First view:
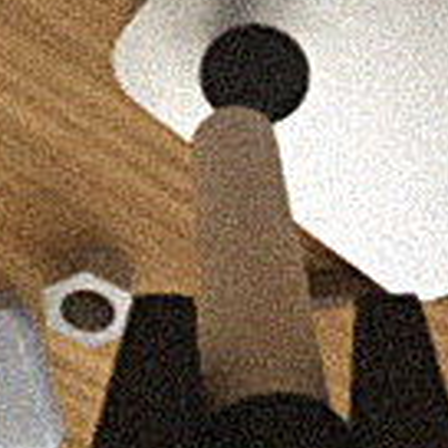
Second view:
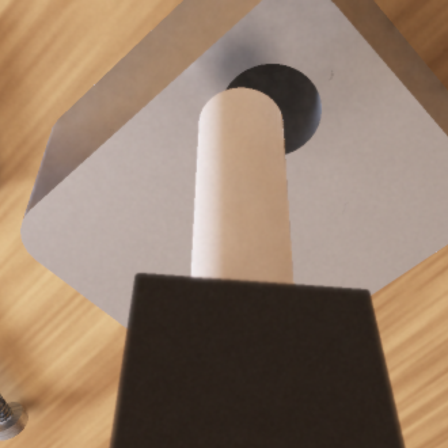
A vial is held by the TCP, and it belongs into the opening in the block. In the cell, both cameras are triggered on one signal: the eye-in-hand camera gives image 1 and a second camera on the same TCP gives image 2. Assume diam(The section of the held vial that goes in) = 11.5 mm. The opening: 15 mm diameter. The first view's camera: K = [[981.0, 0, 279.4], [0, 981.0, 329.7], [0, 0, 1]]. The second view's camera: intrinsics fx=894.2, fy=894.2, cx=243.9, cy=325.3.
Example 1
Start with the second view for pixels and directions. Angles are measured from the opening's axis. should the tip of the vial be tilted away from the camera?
yes
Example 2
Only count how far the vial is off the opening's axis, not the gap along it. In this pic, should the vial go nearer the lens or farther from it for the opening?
Farther
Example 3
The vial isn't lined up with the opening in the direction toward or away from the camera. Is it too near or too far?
Too near
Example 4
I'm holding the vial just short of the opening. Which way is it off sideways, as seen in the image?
Left.
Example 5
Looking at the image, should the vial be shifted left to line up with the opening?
No
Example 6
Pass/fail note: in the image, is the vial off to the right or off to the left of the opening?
Off to the left
